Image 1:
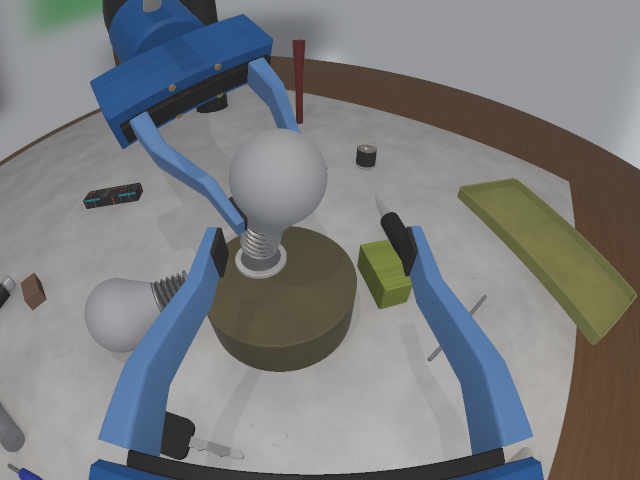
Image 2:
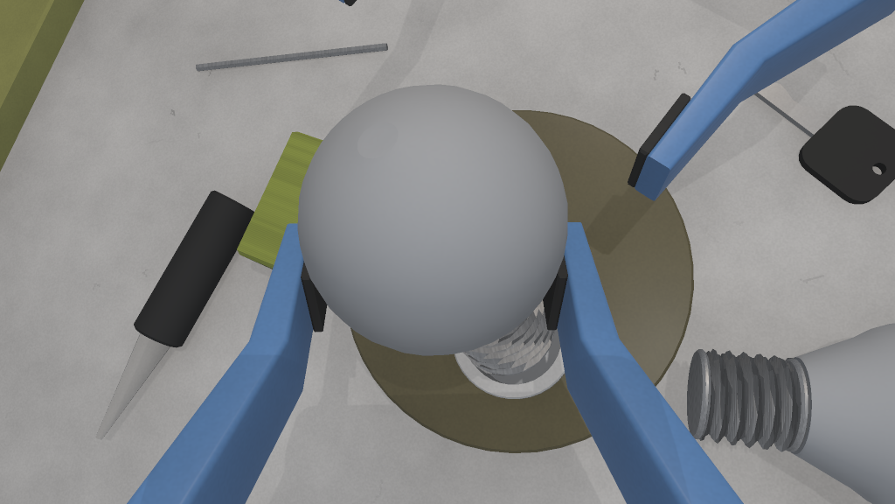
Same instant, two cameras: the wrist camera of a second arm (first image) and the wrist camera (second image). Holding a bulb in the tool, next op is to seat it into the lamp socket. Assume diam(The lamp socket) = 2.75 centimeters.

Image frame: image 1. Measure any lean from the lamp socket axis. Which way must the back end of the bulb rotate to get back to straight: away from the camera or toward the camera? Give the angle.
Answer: Away from the camera, 11°
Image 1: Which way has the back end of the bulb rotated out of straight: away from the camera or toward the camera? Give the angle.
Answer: Toward the camera, 11°
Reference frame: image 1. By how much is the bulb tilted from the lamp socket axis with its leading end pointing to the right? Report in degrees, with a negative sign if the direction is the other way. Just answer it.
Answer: -15
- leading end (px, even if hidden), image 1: (258, 244)
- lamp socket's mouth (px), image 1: (260, 256)
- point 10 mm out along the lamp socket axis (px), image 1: (258, 245)
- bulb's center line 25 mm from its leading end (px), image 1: (265, 218)
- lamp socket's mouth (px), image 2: (512, 335)
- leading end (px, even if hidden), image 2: (509, 331)
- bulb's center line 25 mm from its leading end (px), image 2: (481, 291)
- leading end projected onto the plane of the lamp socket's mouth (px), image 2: (512, 335)
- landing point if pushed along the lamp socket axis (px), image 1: (260, 256)
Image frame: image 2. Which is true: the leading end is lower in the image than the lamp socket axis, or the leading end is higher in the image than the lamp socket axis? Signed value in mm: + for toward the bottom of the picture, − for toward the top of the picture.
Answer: 0.1
